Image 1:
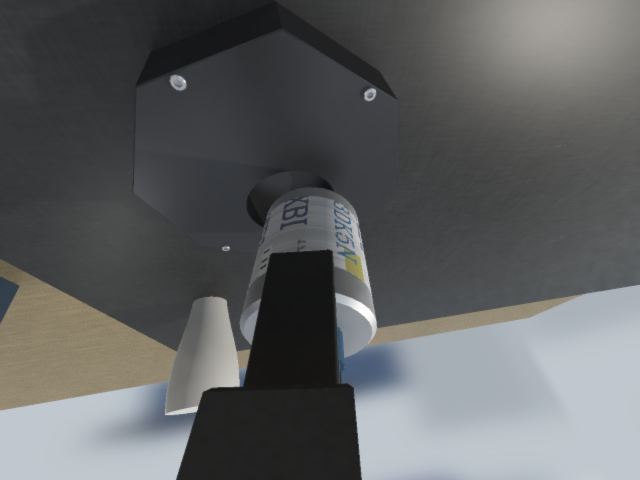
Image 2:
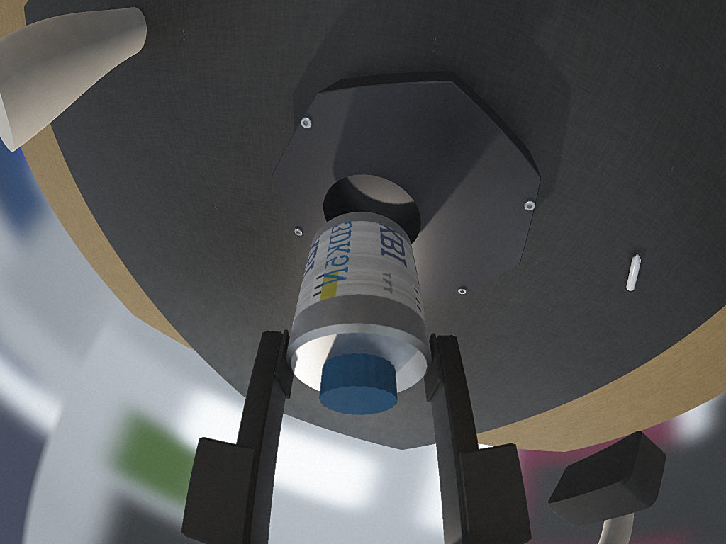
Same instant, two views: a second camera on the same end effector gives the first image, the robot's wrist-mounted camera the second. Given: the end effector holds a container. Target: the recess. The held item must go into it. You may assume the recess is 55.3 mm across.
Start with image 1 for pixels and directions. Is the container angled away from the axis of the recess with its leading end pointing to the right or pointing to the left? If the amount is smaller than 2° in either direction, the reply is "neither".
Right
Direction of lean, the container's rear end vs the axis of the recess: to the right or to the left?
Left
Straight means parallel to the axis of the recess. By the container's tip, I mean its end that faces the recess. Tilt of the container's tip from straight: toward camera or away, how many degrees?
Away, 15°
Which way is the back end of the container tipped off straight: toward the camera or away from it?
The back end is tipped toward the camera.
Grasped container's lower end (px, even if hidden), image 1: x=312, y=225
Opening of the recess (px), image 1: x=292, y=205
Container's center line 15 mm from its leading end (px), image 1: x=311, y=242
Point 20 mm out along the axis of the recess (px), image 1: x=296, y=231
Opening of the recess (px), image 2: x=370, y=218
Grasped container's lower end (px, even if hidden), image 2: x=361, y=253
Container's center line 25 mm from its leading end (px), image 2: x=360, y=287
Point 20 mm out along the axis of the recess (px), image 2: x=360, y=243
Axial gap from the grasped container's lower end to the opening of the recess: 18 mm
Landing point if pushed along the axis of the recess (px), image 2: x=370, y=232
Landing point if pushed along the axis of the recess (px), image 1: x=307, y=202
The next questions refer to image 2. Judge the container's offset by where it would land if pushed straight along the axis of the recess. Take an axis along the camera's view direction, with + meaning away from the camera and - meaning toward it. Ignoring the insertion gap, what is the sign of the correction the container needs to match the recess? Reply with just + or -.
-
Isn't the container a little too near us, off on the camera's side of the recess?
No
